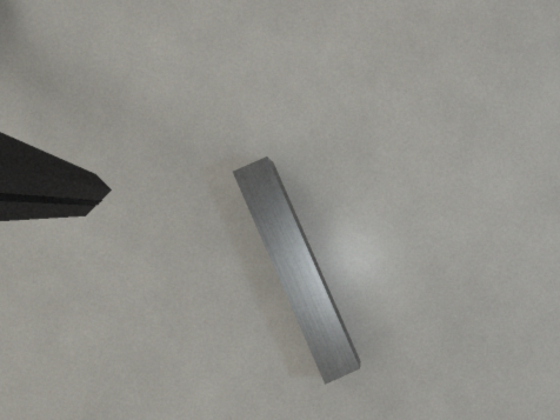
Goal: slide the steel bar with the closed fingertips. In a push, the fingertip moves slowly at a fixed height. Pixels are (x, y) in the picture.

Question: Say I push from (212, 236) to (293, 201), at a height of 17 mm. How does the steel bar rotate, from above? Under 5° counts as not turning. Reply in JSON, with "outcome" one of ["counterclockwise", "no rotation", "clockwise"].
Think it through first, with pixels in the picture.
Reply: In the picture, it goes mostly right.
The center of mass is at (298, 268).
The push's line passes above the center of mass.
Pushing right, above the center of mass, turns it clockwise.
Answer: {"outcome": "clockwise"}
